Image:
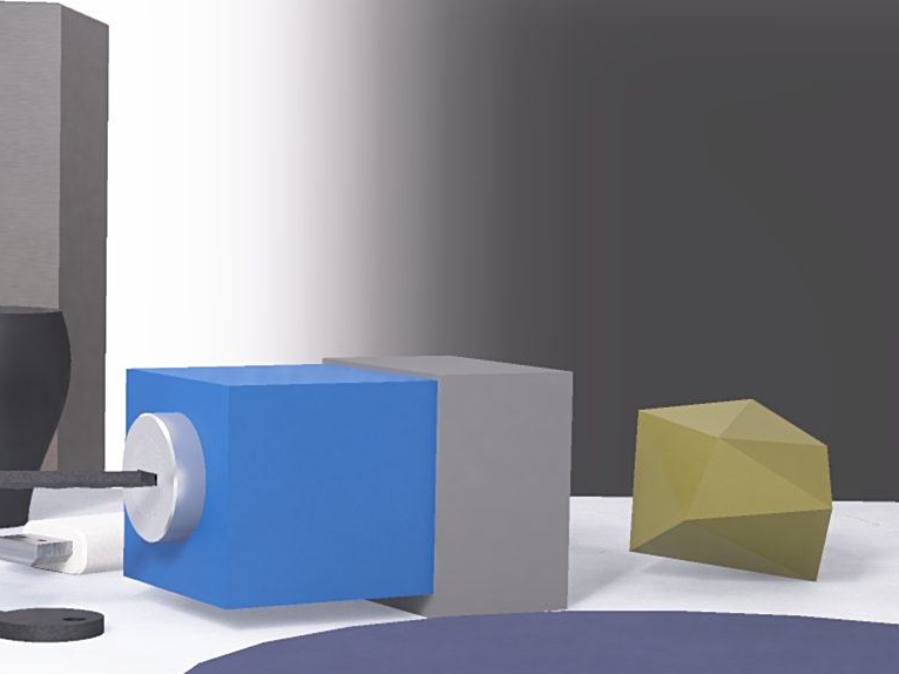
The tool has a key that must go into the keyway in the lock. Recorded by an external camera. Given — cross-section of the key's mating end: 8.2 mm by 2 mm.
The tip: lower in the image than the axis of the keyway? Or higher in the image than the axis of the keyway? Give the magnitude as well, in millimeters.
0 mm
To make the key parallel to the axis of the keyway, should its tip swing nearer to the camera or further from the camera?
Further
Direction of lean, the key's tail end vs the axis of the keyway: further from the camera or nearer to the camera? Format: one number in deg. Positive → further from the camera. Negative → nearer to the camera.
14
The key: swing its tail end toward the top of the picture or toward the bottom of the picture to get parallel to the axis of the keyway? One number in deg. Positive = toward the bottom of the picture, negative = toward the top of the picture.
2
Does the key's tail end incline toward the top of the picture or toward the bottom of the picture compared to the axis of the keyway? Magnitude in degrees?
Up, 2 degrees
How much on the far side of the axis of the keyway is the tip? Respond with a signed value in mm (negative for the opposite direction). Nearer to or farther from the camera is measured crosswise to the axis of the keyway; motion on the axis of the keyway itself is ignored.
-7
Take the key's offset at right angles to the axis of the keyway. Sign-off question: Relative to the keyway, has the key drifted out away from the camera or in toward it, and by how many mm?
In toward the camera, 7 mm
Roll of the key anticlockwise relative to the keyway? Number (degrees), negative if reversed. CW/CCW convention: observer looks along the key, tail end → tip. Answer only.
15
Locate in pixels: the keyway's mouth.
[147, 477]
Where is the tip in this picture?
[153, 479]
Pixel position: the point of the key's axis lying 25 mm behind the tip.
[8, 480]
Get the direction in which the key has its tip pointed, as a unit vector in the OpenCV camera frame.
[0.94, 0.01, 0.35]
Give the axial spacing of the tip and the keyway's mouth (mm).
2 mm
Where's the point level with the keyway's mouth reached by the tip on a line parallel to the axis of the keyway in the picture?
[164, 479]
